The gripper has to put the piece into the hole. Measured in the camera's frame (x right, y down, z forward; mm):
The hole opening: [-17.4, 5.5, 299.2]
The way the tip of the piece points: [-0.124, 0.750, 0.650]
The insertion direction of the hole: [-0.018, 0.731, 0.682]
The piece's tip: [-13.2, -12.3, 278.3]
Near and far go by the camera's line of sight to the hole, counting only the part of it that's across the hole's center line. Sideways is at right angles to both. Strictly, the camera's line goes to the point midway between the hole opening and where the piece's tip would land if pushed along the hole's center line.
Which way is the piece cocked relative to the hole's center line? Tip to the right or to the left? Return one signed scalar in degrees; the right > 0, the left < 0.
-6

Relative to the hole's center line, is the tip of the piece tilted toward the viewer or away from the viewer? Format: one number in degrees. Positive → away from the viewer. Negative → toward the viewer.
-2

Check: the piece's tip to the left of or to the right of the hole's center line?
right

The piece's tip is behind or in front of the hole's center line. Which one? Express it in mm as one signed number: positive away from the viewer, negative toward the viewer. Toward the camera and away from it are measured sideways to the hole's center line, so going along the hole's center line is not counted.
-3.3
